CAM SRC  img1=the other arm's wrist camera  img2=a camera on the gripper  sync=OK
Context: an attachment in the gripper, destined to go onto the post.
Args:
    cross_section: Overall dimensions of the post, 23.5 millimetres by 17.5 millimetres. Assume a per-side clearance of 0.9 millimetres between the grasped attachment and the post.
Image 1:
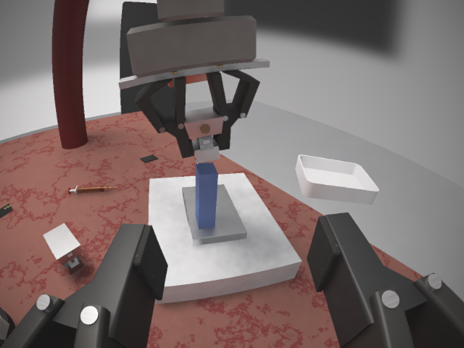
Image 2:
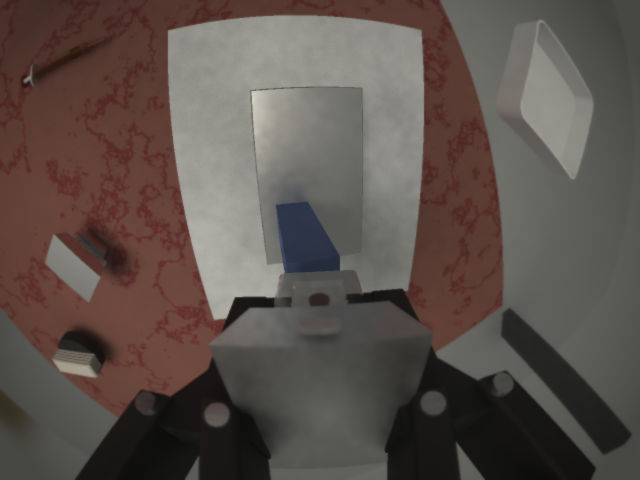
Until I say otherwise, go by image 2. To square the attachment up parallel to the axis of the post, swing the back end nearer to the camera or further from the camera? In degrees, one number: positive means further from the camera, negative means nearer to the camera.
+5
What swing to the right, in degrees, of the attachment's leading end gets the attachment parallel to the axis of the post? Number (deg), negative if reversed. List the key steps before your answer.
Leading end at (319, 311)
30 mm back along its center line: (324, 392)
If it were straight, that would be at (347, 394)
The difference has a component of 21.5 px to the left
At about 4.65 px/mm, that's 21.5 / 4.65 = 4.6 mm
Its back end leans asin(4.6 / 30) = 9° that way, so its leading end points to the right
Answer: -9
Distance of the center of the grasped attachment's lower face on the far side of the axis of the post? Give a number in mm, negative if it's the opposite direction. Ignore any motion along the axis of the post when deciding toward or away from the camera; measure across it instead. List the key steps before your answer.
Image 2: leading end at (319, 311), post at (315, 289)
Image 1: leading end at (205, 155), post at (206, 168)
Let g be the gap along the axis, d the offset away from image 2's camera, and s the offset to the right in image 2
s ≈ -0.8 mm
In image 2 it looks 6.6 mm out along the axis: 0.6 g + 0.8 d + 0.01 s = 6.6
In image 1 it looks 11.5 mm out along the axis: 0.89 g - 0.42 d + 0.19 s = 11.5
Solving: g = 12.5 mm, d = -1.2 mm
Answer: -1.2
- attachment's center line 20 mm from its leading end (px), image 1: (202, 135)
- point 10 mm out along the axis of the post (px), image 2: (321, 307)
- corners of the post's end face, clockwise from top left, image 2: (286, 263), (340, 256), (339, 311), (293, 319)
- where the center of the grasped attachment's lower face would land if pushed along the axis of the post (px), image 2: (312, 288)
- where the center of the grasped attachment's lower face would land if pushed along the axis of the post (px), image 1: (205, 168)
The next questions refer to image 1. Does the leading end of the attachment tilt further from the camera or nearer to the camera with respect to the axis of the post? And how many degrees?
1° nearer
